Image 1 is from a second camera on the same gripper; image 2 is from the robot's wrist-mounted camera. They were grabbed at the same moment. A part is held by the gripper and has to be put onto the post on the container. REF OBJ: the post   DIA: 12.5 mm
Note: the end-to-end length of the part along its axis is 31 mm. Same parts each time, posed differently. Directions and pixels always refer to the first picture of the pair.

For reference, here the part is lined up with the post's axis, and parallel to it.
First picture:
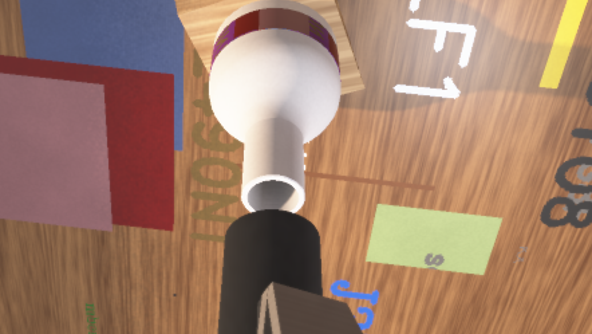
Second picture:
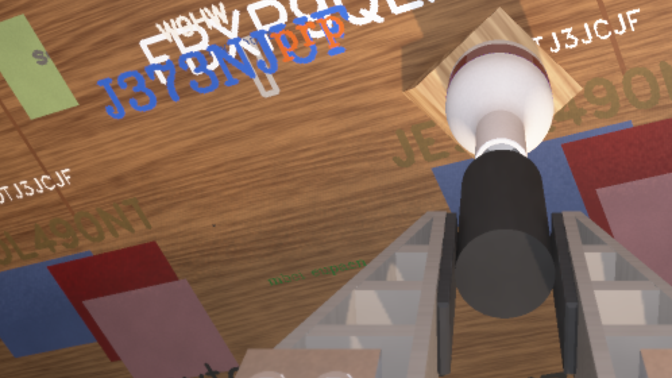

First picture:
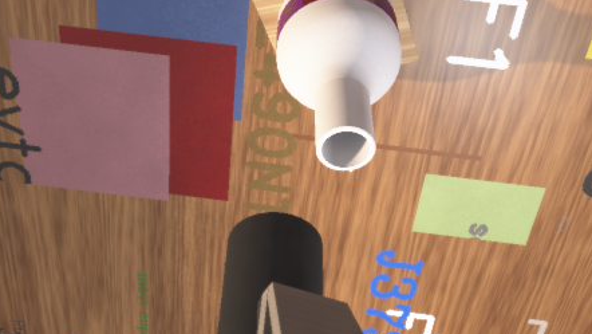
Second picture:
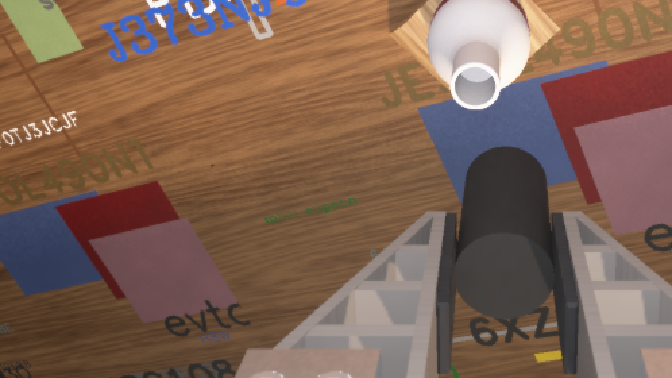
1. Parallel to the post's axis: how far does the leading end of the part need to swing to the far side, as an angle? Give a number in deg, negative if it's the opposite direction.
-1.7
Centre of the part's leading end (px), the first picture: [275, 244]
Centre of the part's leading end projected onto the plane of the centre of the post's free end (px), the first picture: [277, 154]

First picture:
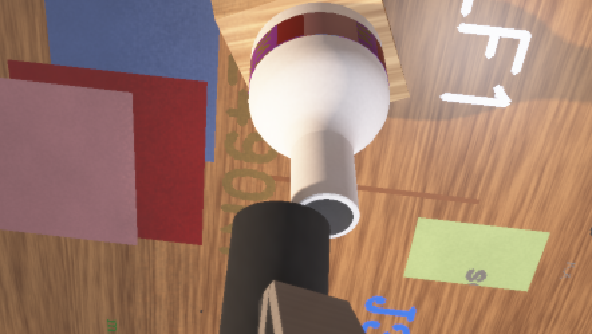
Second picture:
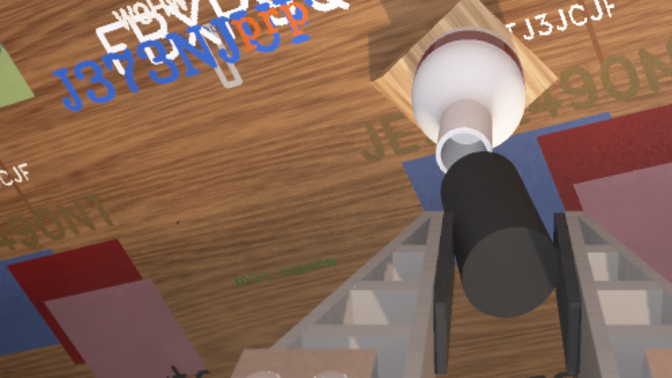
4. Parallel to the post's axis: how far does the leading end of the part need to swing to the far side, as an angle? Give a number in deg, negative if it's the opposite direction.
10.1
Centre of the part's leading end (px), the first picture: [281, 226]
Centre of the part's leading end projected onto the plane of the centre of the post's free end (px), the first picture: [281, 218]
